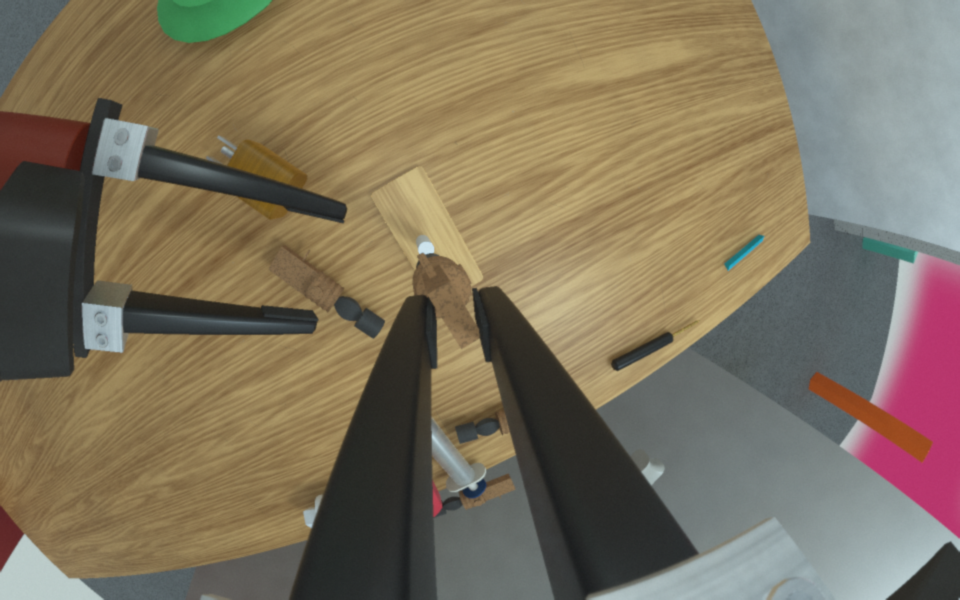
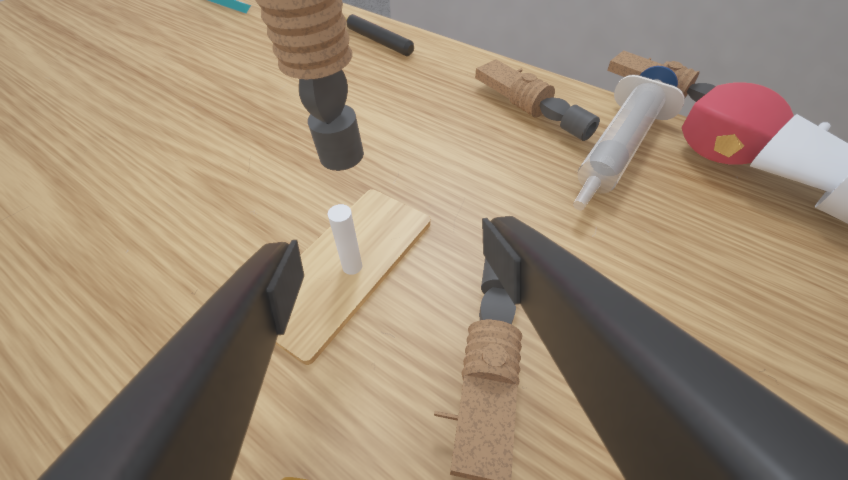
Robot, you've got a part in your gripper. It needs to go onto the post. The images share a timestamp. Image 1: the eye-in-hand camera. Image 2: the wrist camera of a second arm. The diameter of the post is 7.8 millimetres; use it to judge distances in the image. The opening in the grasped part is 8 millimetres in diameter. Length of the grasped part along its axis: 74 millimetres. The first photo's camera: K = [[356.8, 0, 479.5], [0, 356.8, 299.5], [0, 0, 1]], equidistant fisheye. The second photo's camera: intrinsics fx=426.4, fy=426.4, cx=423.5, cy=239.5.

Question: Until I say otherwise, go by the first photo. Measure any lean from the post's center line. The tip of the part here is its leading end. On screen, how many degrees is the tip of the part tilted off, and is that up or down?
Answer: 3.0°, down
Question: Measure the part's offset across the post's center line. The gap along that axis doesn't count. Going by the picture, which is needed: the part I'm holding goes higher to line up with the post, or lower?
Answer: higher
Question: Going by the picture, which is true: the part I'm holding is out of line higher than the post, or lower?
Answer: lower
